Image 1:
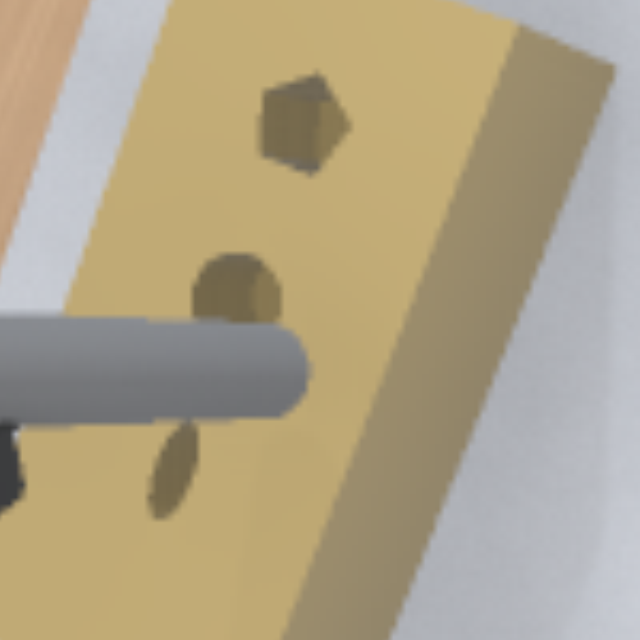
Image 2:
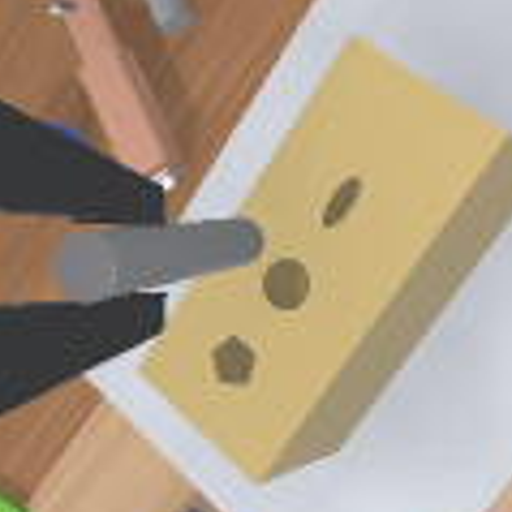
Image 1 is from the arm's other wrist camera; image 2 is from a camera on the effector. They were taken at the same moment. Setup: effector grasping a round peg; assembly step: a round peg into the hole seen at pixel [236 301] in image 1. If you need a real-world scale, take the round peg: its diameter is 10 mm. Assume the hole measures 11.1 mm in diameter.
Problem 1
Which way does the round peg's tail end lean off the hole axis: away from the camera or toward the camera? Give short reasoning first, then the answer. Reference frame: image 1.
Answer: Tip at [268, 370]
30 mm back along its center line: [87, 370]
If it were straight, that would be at [136, 389]
The difference has a component of 48.9 px away from the camera
At about 9.79 px/mm, that's 48.9 / 9.79 = 5.0 mm
Its tail end leans asin(5.0 / 30) = 10° that way, so its tip points toward the camera
Answer: away

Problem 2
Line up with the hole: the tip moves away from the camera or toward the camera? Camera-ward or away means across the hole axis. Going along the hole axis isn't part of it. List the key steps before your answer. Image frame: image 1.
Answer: Image 1: tip at [268, 370], hole at [236, 301]
Image 2: tip at [240, 241], hole at [285, 284]
Let g be the gap along the axis, d the offset away from image 1's camera, and s the offset downward in image 1
s ≈ 7.9 mm
In image 1 it looks -3.0 mm out along the axis: 0.41 g + 0.91 d - 0.04 s = -3.0
In image 2 it looks 9.2 mm out along the axis: 0.42 g - 0.9 d - 0.14 s = 9.2
Solving: g = 9.3 mm, d = -7.1 mm
Answer: away

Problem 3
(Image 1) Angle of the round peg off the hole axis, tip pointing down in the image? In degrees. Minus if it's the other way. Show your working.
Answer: Tip at [268, 370]
30 mm back along its center line: [87, 370]
If it were straight, that would be at [136, 389]
The difference has a component of 23.2 px up in the image
At about 11.01 px/mm, that's 23.2 / 11.01 = 2.1 mm
Its tail end leans asin(2.1 / 30) = 4° that way, so its tip points down in the image
Answer: 4
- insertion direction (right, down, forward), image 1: [0.42, -0.03, 0.91]
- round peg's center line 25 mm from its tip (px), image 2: [196, 248]
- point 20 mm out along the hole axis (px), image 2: [242, 284]
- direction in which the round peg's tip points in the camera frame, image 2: [0.36, -0.08, 0.93]
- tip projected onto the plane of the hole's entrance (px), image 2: [261, 243]
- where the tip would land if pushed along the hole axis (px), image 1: [302, 365]
